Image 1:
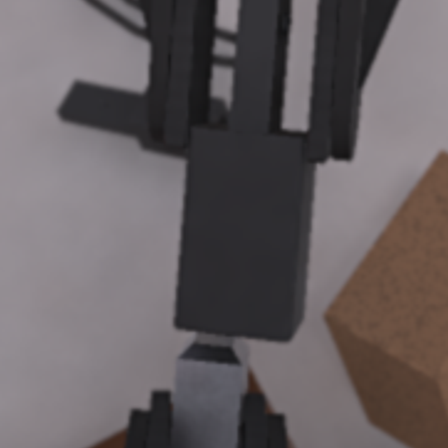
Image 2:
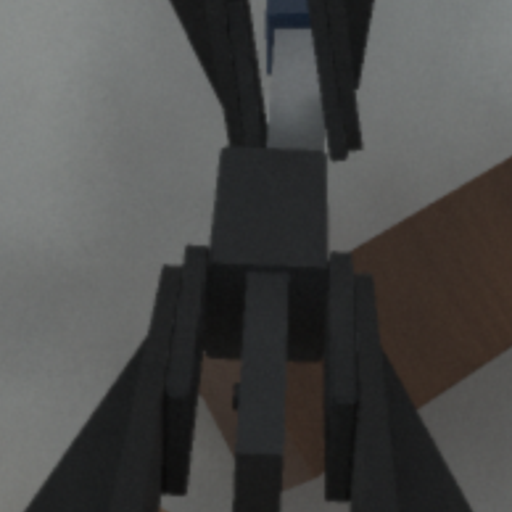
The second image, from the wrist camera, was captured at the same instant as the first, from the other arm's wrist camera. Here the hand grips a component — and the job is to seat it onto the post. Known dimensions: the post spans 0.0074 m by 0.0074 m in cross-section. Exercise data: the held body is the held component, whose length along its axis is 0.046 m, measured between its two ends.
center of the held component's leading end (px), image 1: (240, 324)
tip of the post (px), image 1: (215, 339)
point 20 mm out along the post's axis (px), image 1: (228, 165)
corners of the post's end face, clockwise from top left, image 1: (198, 331), (236, 335), (231, 347), (192, 342)
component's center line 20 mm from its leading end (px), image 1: (255, 146)
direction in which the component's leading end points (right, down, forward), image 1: [-0.08, 1.00, -0.01]
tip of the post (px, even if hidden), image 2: (295, 191)
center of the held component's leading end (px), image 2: (271, 191)
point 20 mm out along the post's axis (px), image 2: (293, 288)
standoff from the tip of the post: 2.4 mm
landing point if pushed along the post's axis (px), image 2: (272, 180)
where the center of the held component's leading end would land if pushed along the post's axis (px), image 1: (239, 345)
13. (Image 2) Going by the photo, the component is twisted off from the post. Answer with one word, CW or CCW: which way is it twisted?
CW
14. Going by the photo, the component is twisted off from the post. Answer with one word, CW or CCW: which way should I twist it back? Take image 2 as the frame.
CCW
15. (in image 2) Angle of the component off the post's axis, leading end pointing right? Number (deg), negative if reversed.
-0.3
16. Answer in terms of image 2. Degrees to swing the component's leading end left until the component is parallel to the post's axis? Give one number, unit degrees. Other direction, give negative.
-0.3
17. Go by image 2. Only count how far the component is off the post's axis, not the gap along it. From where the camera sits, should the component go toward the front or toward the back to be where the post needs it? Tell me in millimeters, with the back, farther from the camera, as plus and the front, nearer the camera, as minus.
+1.4 mm
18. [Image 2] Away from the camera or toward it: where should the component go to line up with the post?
Away from it
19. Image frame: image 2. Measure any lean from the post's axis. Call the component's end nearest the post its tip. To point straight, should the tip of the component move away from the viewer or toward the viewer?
away
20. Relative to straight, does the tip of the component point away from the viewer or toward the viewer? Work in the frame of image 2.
toward
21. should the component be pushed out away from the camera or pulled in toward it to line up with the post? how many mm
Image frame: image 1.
pushed out away from the camera, 1.8 mm
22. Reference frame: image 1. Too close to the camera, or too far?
Too close.
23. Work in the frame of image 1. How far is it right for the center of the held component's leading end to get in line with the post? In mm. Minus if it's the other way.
-2.8
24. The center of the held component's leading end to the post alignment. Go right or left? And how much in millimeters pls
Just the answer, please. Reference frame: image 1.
left, 2.8 mm
